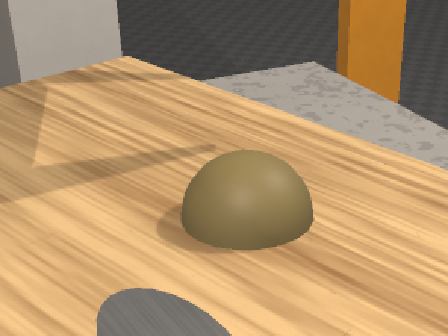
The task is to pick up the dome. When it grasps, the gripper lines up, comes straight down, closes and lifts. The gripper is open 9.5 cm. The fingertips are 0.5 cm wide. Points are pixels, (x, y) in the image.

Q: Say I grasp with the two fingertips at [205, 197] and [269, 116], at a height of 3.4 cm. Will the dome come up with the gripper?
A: No
